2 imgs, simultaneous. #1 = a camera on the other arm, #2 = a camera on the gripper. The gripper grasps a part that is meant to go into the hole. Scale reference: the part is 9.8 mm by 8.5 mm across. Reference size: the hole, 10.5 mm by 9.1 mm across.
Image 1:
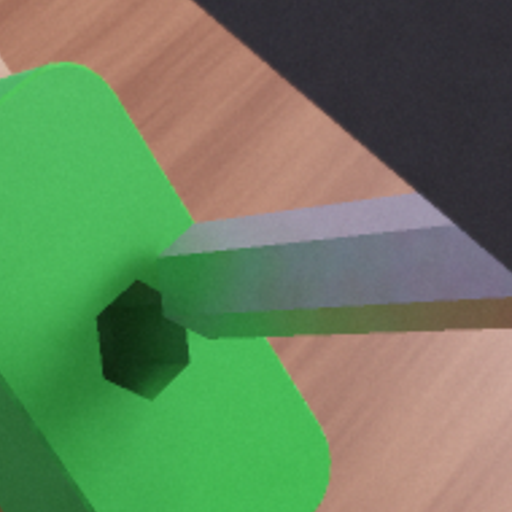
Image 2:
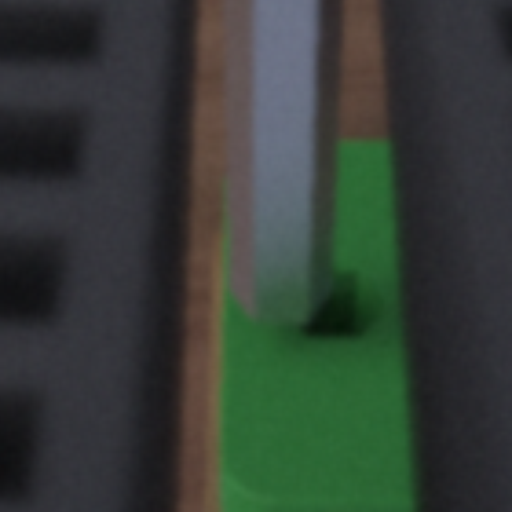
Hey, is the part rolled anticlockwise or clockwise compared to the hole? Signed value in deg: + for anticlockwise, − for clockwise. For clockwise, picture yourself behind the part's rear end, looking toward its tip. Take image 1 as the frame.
0

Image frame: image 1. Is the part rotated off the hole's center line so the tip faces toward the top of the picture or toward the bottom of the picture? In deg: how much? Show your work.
Tip at x=197, y=281
30 mm back along its center line: x=450, y=259
If it were straight, that would be at x=452, y=263
The difference has a component of 3.9 px toward the top of the picture
At about 14.47 px/mm, that's 3.9 / 14.47 = 0.3 mm
Its rear end leans asin(0.3 / 30) = 1° that way, so its tip points toward the bottom of the picture
So: Down, 1°

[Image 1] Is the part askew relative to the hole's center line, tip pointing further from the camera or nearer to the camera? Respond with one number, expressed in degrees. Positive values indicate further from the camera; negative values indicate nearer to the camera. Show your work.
If it were straight, the part would be seen about 36° from end-on
It's seen about 36° from end-on
Its rear end leans 36 - 36 = 0°
So: 0

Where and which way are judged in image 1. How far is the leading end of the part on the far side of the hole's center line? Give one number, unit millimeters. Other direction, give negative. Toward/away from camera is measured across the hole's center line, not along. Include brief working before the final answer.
Image 1: tip at x=197, y=281, hole at x=144, y=340
Image 2: tip at x=280, y=293, hole at x=333, y=303
Let g be the gap along the axis, d the offset away from image 1's camera, and s the offset downward in image 1
s ≈ -4.8 mm
In image 1 it looks 4.6 mm out along the axis: 0.56 g + 0.83 d + 0.03 s = 4.6
In image 2 it looks -5.0 mm across the axis (right is positive): -0.85 d + 0.52 s = -5.0
Solving: g = 4.1 mm, d = 2.9 mm
So: 2.9
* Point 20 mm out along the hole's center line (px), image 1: x=293, y=337
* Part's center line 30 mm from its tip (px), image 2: x=283, y=56
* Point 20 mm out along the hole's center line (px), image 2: x=339, y=156
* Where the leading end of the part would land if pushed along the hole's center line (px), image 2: x=280, y=320
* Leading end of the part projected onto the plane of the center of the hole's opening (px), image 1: x=170, y=283
